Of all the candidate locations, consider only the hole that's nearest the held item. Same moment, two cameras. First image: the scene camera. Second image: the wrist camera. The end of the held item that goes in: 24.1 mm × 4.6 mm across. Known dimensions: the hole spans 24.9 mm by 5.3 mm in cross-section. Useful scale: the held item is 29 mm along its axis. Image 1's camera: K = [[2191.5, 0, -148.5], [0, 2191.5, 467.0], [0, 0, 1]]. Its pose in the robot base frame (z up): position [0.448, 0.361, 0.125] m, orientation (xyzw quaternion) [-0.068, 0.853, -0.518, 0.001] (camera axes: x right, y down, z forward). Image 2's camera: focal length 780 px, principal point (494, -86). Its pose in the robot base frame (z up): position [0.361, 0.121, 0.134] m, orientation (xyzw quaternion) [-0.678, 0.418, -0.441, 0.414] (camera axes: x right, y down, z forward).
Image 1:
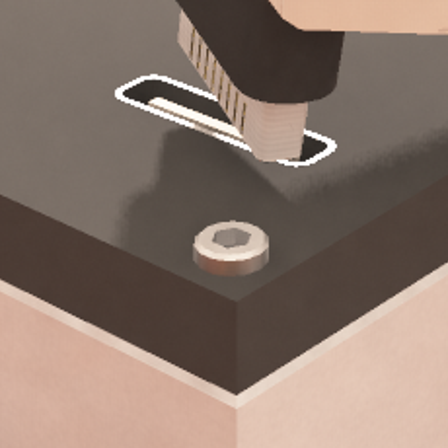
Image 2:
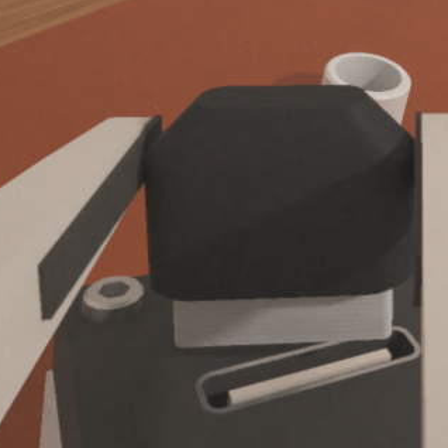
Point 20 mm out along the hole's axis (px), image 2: (335, 202)
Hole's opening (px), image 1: (222, 119)
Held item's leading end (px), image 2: (286, 330)
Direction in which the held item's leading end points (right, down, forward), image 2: [-0.03, 0.98, 0.17]
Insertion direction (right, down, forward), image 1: [0.10, 0.81, 0.58]
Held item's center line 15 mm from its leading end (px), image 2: (284, 211)
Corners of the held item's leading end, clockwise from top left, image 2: (184, 321), (392, 313), (390, 340), (172, 349)
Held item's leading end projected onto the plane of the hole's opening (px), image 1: (236, 134)
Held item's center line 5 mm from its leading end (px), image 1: (242, 53)
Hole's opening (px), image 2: (314, 365)
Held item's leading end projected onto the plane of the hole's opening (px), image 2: (282, 365)
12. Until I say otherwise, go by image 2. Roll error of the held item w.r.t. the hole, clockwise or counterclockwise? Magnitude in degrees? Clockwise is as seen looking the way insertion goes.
27 deg clockwise
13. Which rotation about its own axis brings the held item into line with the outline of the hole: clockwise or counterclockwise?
Counterclockwise
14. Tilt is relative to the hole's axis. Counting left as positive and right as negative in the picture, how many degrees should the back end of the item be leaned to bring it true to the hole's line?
-7°
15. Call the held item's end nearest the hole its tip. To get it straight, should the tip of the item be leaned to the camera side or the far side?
Lean it 4° to the camera side.
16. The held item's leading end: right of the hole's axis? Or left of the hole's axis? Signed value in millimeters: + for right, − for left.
-3.7
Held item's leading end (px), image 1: (236, 96)
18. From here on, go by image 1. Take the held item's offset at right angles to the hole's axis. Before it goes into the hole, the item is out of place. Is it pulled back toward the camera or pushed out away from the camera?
Pulled back
